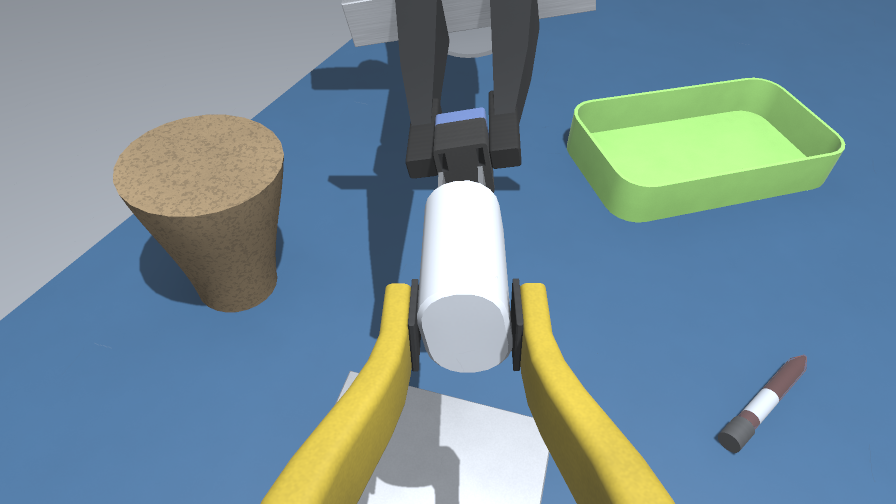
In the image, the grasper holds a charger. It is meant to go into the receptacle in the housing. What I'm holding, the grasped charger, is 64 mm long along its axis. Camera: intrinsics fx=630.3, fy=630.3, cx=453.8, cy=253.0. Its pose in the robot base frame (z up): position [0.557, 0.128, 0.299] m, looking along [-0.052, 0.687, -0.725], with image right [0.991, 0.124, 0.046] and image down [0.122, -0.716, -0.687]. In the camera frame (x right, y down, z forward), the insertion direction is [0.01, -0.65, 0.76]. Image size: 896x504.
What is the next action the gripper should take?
It's lined up and straight, so slide it straight in.
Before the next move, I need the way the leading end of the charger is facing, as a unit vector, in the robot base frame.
[-0.11, 0.99, -0.11]
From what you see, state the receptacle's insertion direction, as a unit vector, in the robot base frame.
[-0.11, 0.99, -0.11]
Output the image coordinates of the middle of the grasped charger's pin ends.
(464, 189)
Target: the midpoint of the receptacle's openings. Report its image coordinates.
(464, 172)
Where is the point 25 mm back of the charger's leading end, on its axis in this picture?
(465, 237)
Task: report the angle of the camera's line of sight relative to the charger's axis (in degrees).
34
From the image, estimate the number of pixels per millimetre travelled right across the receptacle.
2.9
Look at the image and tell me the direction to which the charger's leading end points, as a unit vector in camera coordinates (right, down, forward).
[0.01, -0.64, 0.76]
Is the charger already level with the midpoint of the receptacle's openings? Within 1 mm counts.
no
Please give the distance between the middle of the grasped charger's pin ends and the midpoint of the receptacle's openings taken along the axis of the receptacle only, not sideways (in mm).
10.6
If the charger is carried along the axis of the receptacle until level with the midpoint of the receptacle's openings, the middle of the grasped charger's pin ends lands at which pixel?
(464, 172)
